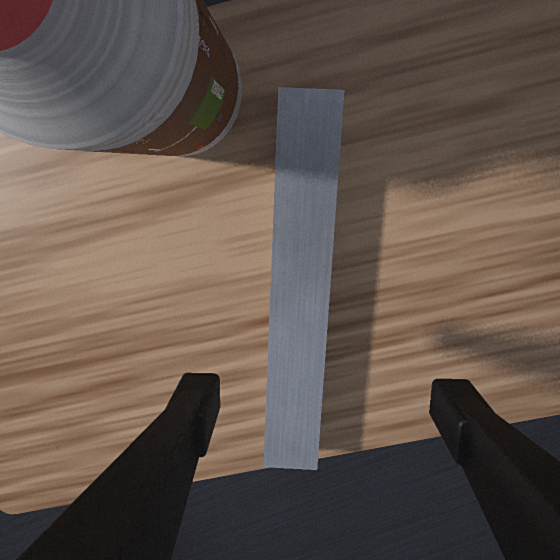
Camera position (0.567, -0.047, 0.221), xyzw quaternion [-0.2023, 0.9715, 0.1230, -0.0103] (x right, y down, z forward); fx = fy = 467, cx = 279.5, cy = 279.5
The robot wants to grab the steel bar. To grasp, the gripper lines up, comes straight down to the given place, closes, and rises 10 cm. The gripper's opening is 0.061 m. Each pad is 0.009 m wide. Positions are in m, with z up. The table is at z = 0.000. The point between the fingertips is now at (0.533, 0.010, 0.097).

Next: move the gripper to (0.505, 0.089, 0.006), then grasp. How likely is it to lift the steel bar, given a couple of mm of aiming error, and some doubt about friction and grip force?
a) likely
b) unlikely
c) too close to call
b

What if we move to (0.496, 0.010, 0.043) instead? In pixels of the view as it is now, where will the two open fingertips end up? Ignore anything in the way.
(321, 362) and (472, 365)

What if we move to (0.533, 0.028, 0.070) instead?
(212, 399) and (384, 403)

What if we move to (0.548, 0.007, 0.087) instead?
(181, 350) and (380, 354)

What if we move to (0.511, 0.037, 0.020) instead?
(266, 379) and (397, 382)
